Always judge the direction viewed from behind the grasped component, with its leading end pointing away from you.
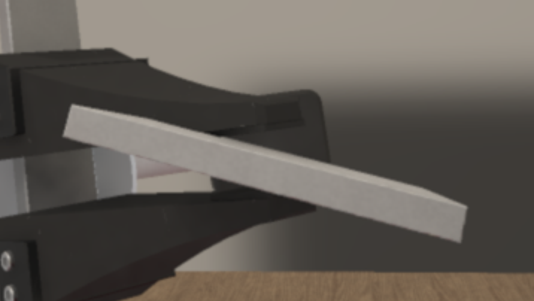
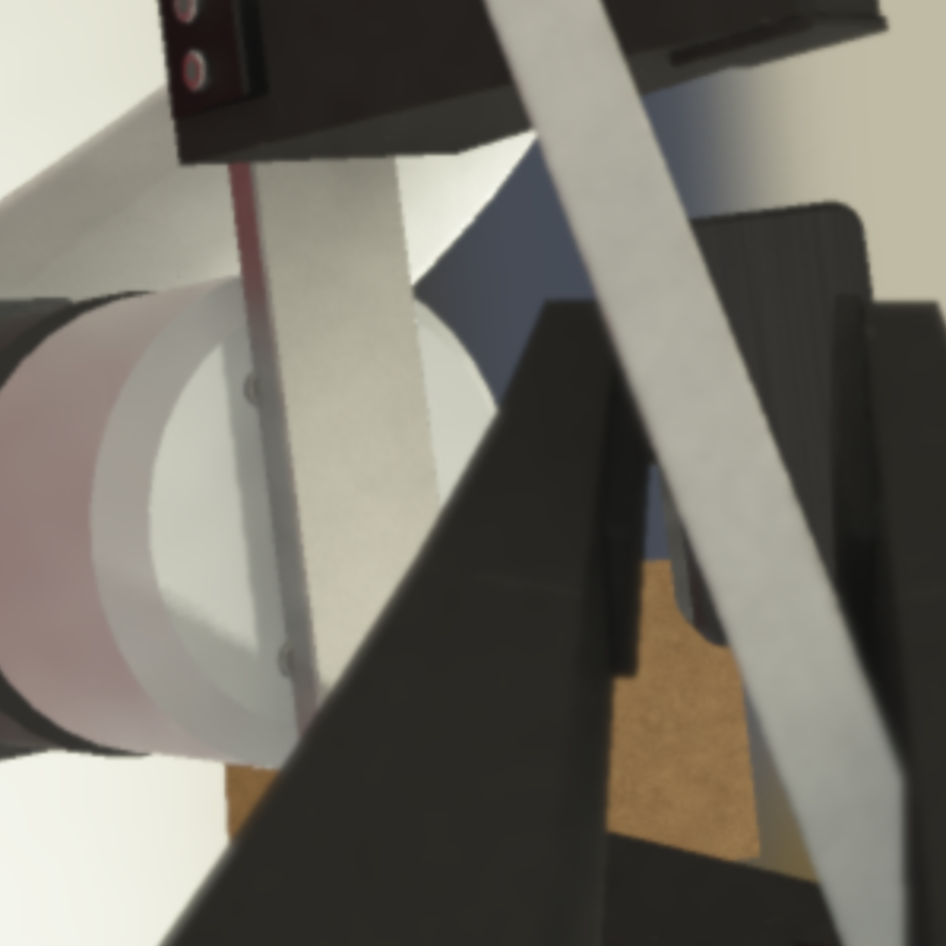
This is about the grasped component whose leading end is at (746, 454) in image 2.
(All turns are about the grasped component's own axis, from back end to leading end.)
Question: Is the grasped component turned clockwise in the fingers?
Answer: No
